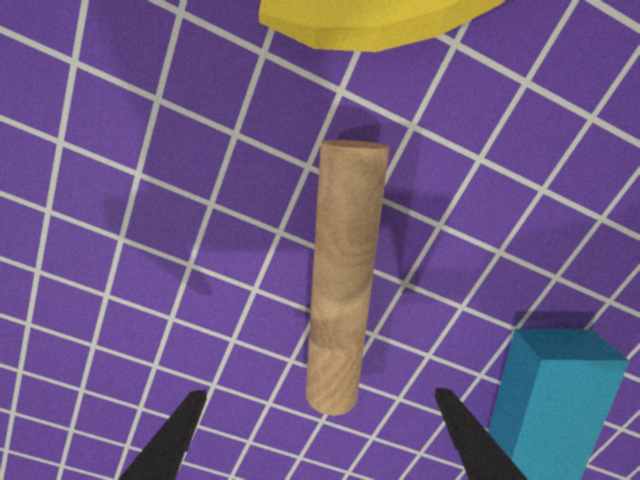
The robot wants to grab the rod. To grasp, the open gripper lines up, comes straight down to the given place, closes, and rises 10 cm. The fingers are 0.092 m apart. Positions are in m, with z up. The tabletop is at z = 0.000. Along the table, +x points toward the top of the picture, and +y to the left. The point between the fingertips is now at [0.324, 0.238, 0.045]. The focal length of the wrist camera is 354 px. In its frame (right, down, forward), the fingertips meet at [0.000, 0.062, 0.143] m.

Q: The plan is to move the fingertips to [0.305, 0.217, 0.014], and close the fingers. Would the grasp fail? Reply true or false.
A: false

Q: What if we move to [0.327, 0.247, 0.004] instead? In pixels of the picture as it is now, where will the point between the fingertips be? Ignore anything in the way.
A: [304, 326]

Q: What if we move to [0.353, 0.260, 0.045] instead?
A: [262, 332]
